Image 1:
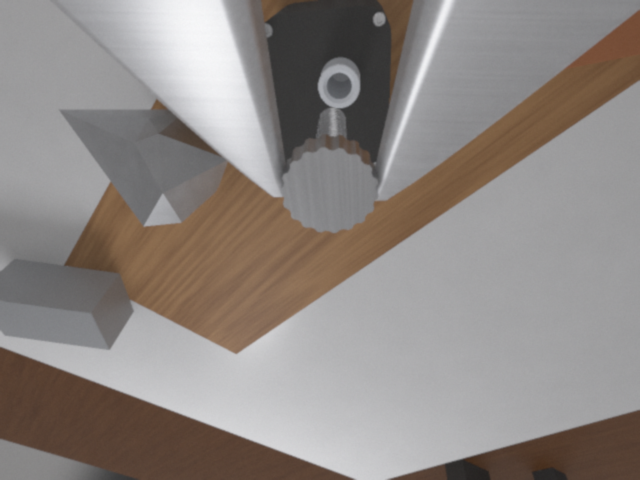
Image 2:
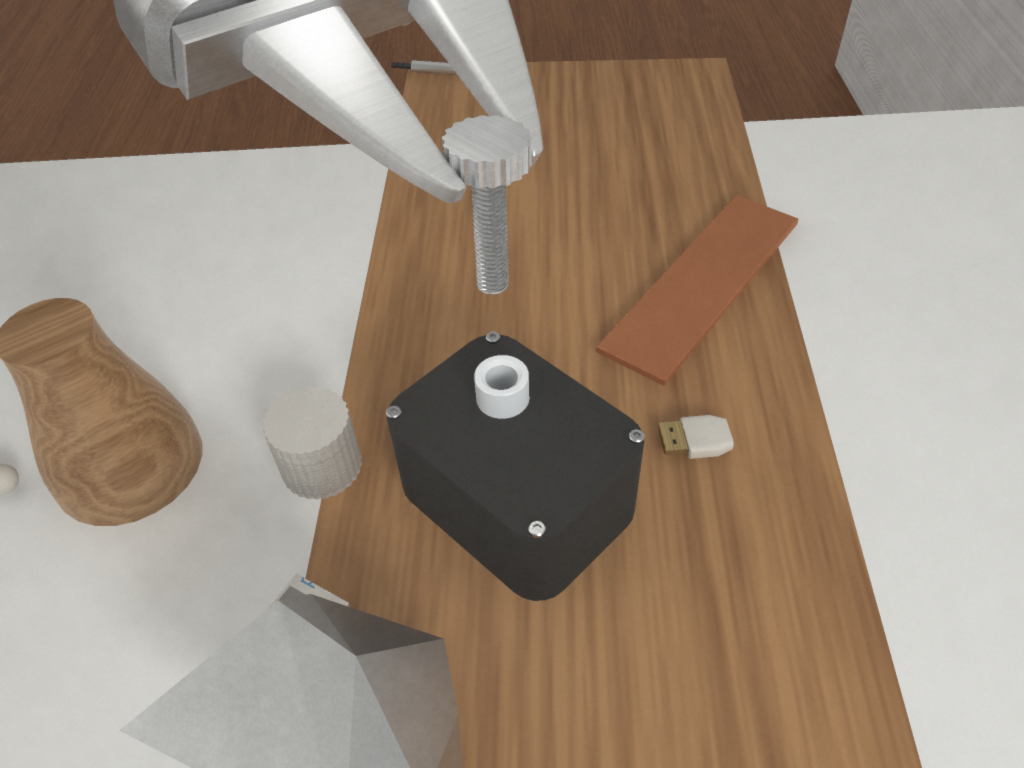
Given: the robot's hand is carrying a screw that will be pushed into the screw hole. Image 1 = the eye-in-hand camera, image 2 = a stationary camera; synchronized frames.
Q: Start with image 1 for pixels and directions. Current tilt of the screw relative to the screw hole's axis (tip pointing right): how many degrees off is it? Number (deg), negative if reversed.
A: -2
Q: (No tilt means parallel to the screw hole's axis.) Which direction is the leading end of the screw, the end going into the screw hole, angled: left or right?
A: left
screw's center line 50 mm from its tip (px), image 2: [486, 140]
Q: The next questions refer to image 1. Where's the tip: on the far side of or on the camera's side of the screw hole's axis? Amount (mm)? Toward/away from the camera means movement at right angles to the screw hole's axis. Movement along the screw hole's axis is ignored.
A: camera's side, 0.4 mm
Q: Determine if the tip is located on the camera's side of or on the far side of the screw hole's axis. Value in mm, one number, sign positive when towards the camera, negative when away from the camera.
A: 0.4
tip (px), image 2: [492, 285]
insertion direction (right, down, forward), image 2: [0.04, 0.66, 0.75]
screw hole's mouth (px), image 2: [501, 374]
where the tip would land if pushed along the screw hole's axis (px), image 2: [498, 374]
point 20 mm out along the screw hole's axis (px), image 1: [336, 101]
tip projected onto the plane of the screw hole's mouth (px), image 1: [337, 86]
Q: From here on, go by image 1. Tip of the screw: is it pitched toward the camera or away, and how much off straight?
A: Away, 2°
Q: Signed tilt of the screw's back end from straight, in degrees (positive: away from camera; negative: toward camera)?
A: -2°
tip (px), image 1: [332, 120]
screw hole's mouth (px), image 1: [339, 87]
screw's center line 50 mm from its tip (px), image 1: [329, 191]
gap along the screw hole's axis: 42.1 mm
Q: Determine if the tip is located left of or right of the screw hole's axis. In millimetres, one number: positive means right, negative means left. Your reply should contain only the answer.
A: -0.8
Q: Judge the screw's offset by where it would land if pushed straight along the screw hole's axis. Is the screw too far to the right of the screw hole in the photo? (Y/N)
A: N
